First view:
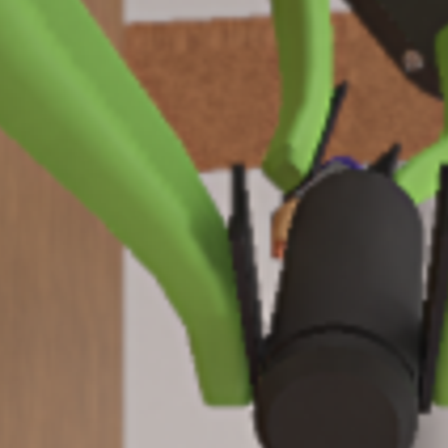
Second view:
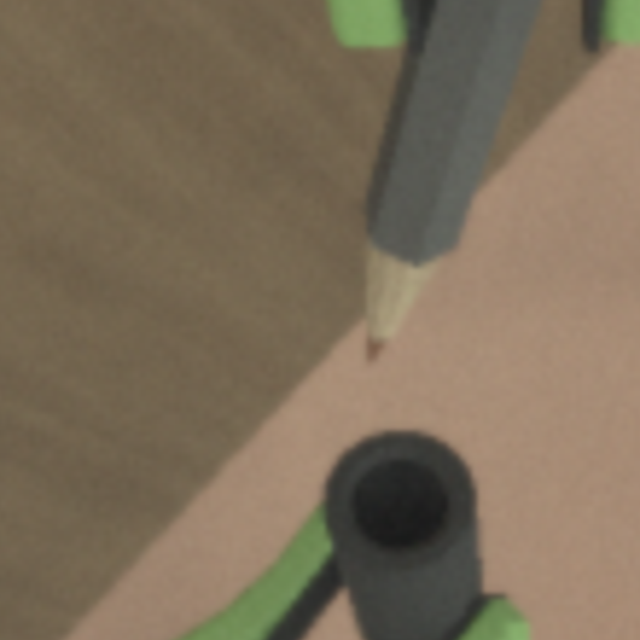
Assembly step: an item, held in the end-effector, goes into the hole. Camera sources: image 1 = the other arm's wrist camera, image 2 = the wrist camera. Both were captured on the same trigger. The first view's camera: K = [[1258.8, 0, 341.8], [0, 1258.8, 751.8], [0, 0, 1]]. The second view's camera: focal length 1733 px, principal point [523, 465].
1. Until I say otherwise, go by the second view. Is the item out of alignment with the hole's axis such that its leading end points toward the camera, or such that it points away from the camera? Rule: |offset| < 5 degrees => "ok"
Toward
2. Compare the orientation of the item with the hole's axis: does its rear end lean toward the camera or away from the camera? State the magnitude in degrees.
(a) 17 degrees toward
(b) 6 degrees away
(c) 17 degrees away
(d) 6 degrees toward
b
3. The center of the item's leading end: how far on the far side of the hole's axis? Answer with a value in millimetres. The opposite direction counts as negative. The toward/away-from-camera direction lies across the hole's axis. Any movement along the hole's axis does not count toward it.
14.1
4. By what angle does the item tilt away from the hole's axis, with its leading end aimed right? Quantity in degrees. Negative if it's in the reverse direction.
-16
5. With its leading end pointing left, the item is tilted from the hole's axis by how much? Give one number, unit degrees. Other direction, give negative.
16
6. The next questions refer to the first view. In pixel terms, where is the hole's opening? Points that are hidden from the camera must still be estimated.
[356, 236]
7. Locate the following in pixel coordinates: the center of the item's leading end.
[274, 256]
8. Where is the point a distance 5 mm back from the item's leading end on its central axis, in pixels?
[280, 250]
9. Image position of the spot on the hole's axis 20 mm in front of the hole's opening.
[364, 173]
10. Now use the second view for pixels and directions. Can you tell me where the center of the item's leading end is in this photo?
[369, 359]
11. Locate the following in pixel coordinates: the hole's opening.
[399, 499]
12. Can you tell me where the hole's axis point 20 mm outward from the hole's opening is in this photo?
[386, 433]
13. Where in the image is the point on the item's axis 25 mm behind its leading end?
[410, 224]
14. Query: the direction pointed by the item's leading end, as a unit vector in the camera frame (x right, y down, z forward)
[-0.24, 0.50, 0.83]
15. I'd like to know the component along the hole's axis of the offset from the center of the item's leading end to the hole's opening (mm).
8.8
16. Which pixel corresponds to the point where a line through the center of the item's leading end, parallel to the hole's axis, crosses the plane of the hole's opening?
[376, 391]
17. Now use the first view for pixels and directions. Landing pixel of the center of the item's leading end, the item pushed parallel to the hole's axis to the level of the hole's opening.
[268, 286]
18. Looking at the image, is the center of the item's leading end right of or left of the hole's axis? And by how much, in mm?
10.6 mm left
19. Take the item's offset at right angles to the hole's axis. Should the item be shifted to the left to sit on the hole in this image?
No
